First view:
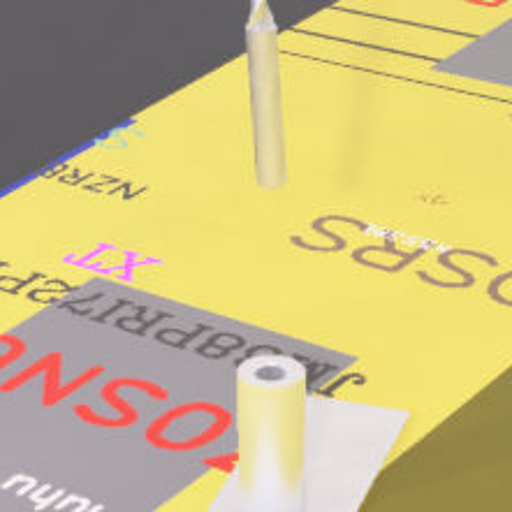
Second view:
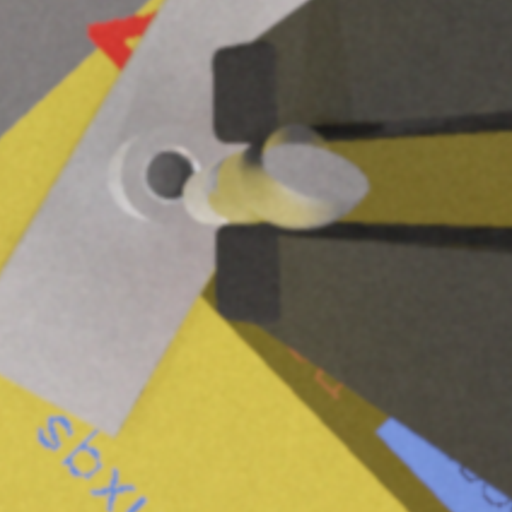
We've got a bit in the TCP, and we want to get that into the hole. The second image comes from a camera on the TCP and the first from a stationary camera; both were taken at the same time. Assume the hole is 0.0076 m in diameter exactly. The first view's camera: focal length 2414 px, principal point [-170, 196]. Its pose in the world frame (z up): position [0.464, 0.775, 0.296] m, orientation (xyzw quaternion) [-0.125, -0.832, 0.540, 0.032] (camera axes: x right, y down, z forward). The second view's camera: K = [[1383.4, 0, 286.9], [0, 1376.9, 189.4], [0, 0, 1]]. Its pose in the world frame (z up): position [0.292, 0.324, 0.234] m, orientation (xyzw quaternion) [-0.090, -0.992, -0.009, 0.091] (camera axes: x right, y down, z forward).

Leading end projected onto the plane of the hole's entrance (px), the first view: [273, 377]

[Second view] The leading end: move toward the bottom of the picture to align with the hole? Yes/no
No

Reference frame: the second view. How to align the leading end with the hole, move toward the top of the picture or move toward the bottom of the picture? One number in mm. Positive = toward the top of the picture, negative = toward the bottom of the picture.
3
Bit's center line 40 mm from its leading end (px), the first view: [259, 12]
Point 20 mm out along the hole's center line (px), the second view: [185, 173]
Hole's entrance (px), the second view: [171, 175]

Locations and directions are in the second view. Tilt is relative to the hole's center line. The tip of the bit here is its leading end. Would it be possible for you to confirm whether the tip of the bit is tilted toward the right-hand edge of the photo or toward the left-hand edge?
It is tilted toward the right-hand edge.

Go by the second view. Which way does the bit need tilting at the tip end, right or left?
Left
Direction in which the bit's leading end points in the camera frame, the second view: [-0.13, 0.02, 0.99]
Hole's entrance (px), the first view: [271, 371]

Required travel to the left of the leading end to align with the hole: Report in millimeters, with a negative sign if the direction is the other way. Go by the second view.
0
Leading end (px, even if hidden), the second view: [210, 196]
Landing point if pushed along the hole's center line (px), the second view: [170, 194]
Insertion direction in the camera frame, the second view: [-0.18, 0.00, 0.98]
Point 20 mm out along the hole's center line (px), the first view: [270, 293]

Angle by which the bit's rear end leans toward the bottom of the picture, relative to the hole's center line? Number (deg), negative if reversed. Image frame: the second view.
-1

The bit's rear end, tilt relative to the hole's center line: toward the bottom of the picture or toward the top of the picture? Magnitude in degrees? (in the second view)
Up, 1°
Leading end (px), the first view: [272, 184]

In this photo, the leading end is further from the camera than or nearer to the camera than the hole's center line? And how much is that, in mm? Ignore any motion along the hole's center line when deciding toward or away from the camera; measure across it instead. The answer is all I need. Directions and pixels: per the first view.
Nearer, 3 mm

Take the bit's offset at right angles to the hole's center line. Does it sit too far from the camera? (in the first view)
No.
